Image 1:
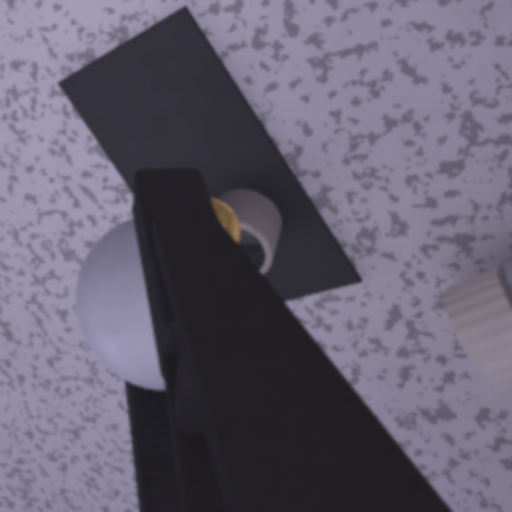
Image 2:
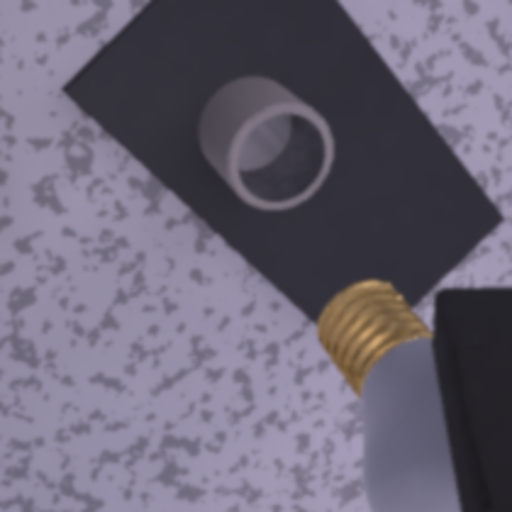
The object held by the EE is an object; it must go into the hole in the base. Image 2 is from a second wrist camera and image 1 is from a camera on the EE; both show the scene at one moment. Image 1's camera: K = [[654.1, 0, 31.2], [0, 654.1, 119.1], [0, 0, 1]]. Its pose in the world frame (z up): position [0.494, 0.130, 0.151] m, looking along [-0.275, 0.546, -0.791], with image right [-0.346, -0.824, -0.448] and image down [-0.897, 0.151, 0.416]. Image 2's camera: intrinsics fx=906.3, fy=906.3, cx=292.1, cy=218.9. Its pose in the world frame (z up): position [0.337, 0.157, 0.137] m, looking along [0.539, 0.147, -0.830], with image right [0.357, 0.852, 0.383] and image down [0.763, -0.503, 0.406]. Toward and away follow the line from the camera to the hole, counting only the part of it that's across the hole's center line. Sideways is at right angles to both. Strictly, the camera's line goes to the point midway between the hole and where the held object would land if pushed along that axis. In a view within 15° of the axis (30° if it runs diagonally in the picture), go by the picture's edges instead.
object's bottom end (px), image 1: [208, 225]
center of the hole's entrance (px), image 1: [234, 251]
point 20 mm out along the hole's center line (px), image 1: [215, 304]
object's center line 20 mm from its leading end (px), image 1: [178, 269]
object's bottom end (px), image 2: [356, 316]
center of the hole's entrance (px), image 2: [282, 158]
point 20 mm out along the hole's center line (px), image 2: [337, 210]
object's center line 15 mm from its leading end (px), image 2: [409, 382]
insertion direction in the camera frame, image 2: [-0.38, -0.41, 0.83]
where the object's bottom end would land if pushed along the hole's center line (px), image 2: [306, 260]
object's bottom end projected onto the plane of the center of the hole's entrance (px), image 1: [227, 182]
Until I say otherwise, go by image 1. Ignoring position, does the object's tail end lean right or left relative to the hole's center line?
left
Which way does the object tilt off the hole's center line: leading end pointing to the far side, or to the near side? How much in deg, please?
8 degrees to the far side
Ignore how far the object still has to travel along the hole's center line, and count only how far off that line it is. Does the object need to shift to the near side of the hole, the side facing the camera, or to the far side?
far
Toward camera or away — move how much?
18 mm away from the camera.
